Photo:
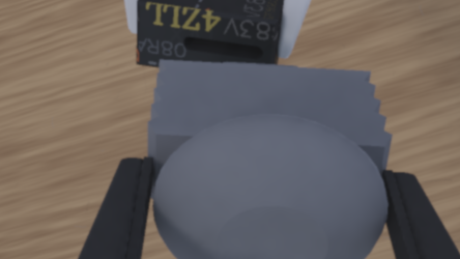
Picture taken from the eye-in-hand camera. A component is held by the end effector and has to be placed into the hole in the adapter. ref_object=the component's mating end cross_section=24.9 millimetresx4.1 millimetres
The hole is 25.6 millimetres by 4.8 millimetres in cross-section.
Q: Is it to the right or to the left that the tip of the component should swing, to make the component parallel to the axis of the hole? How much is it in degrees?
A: Right, 9.8 degrees
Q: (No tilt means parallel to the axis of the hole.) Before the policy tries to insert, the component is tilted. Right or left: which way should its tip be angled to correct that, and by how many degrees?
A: Right, 9.8 degrees
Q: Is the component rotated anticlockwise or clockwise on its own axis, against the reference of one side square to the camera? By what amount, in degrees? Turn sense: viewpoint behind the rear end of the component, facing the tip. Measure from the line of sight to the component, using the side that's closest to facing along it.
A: Clockwise, 7.5 degrees
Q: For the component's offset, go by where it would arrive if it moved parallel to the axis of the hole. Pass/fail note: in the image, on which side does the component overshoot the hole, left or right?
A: Right
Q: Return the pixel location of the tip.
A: (260, 69)
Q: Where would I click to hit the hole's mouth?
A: (222, 48)
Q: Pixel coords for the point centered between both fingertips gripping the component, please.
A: (266, 175)
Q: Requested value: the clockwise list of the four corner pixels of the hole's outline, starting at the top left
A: (183, 35), (262, 47), (261, 60), (183, 49)
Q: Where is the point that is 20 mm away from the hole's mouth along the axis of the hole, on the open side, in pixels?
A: (209, 81)
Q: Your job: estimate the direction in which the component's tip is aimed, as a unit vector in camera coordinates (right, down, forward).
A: [0.02, -0.40, 0.92]
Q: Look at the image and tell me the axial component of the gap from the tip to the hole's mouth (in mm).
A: 10 mm
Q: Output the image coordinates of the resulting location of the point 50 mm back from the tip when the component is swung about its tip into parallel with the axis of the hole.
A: (231, 178)
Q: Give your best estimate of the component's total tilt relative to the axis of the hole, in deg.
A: 10.0 degrees
